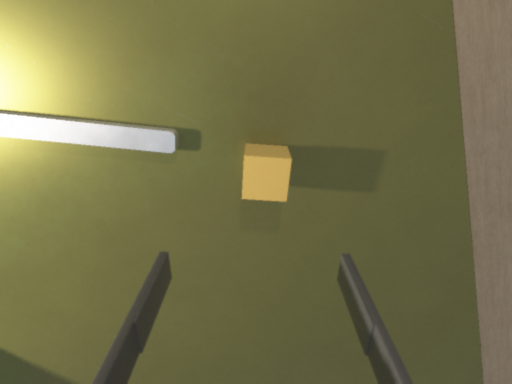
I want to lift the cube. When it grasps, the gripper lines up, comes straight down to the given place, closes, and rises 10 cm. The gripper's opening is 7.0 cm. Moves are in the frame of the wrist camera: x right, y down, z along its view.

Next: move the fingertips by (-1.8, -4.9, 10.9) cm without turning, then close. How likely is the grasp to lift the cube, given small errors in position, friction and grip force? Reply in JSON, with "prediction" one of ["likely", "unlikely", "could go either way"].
{"prediction": "unlikely"}
